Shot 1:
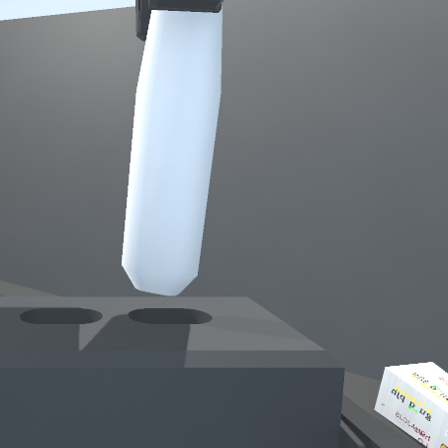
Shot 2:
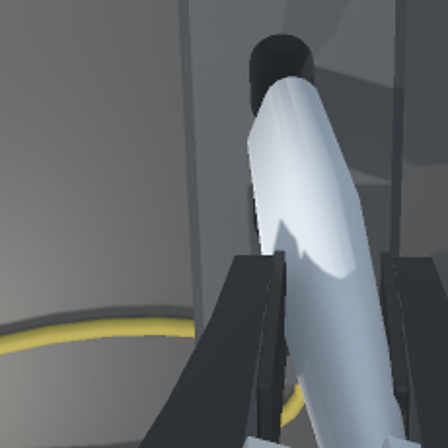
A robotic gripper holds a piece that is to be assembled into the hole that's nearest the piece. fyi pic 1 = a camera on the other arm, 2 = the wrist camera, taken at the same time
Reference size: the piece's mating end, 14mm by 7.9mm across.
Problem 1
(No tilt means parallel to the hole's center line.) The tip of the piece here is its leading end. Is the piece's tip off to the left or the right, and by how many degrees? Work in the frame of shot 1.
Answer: The left, 5°
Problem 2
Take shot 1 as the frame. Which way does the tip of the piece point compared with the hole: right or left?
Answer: Left
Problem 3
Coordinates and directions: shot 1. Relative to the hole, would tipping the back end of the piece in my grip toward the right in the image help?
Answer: No
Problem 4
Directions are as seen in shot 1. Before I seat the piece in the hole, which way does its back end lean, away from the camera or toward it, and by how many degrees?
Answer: Toward the camera, by 5 degrees.
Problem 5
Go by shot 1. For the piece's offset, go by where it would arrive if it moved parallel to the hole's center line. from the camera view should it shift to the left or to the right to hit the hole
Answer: to the right
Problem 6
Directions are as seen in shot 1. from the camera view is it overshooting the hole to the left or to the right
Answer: to the left
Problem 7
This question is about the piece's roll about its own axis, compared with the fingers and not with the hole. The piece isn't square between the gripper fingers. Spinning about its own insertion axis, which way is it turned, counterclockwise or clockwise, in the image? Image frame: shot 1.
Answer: clockwise
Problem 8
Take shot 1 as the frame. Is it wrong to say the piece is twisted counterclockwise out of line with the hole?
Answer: Yes
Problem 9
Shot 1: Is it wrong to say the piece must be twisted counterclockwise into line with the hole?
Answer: No
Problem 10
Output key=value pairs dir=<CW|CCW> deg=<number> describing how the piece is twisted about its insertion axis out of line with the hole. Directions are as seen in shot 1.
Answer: dir=CW deg=23
